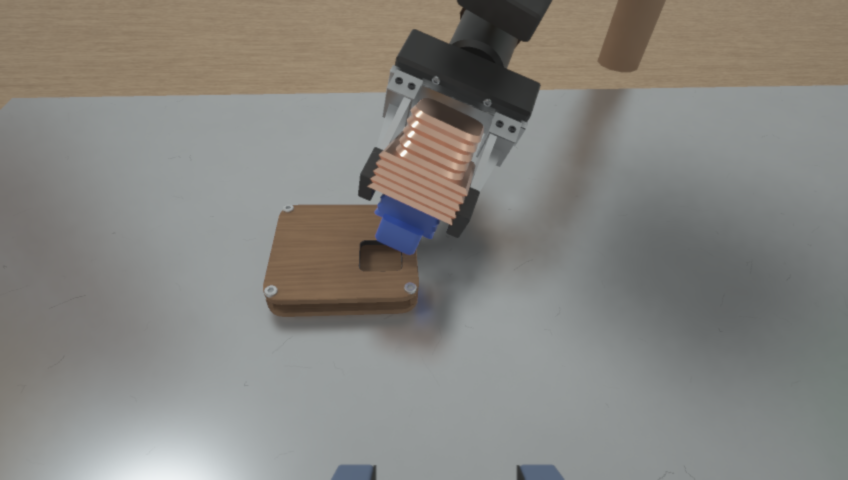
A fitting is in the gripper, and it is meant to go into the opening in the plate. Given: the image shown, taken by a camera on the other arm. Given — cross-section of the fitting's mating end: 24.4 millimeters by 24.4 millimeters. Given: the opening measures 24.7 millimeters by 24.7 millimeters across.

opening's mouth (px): (380, 254)
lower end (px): (397, 238)
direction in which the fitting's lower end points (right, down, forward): [-0.37, 0.78, 0.50]
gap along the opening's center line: 10.9 mm
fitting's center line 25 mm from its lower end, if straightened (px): (398, 206)
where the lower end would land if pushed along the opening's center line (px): (397, 251)
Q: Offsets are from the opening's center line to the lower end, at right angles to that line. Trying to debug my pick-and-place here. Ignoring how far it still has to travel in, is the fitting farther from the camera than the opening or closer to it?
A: Farther
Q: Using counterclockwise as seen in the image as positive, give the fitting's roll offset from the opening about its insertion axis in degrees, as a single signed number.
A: -19.4
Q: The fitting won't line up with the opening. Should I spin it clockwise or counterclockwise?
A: Spin it 19.4° counterclockwise.
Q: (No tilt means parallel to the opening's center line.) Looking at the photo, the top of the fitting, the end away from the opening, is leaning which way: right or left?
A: right
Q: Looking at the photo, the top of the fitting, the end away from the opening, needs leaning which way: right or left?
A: left
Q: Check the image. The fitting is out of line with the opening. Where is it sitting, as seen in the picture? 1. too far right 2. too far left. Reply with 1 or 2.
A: 1
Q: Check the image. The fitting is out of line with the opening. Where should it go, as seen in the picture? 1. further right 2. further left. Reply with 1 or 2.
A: 2
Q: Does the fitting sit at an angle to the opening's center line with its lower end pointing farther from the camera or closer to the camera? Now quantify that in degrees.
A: 11.4° closer
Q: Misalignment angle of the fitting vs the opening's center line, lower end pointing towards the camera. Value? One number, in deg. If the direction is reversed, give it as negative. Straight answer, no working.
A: 11.4
